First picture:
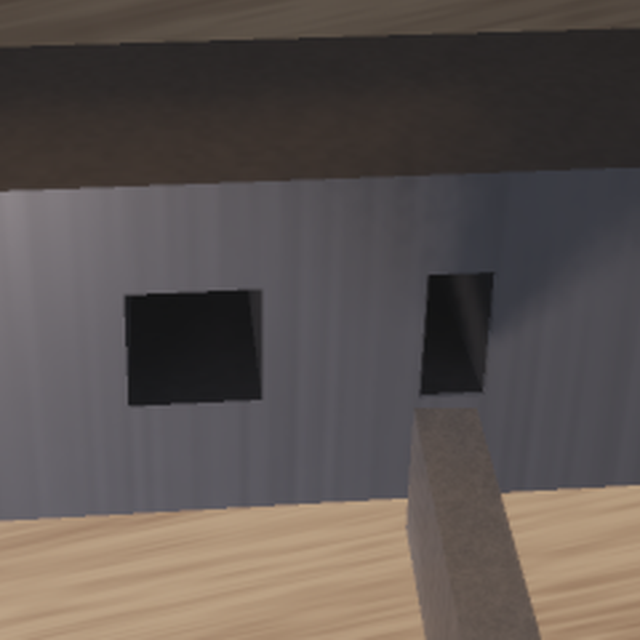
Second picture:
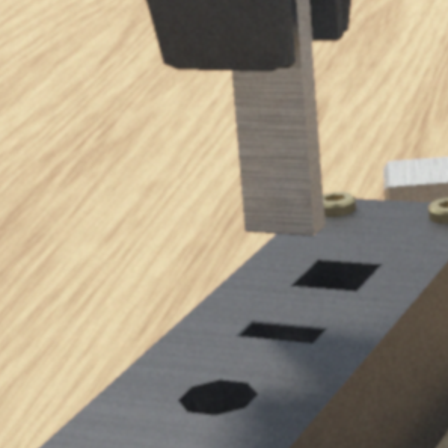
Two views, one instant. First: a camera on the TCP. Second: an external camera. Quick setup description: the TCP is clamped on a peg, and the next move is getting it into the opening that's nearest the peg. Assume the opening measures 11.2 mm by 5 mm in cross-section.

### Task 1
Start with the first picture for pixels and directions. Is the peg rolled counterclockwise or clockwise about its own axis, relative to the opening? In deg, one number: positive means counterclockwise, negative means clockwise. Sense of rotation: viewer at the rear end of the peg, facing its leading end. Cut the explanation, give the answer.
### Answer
0

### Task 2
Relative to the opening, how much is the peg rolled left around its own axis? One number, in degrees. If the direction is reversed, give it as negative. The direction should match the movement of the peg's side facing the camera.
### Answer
0

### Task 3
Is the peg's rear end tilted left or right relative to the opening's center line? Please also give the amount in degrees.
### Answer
Left, 4 degrees

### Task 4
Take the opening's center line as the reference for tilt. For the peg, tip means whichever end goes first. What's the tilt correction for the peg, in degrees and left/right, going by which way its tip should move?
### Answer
4° left
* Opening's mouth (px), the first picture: [457, 336]
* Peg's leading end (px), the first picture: [439, 466]
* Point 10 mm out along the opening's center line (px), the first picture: [492, 428]
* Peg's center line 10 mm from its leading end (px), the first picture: [468, 595]
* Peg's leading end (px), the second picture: [285, 230]
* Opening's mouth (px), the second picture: [281, 331]
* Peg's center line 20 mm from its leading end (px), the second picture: [273, 87]
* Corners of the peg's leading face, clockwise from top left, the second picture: [244, 232], [257, 223], [325, 227], [314, 237]
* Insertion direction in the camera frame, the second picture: [0.11, 0.94, 0.32]
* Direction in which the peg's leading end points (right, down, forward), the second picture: [0.08, 0.96, 0.26]
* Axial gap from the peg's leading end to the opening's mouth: 13.2 mm
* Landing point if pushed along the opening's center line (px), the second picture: [294, 318]
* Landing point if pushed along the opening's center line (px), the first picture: [400, 339]
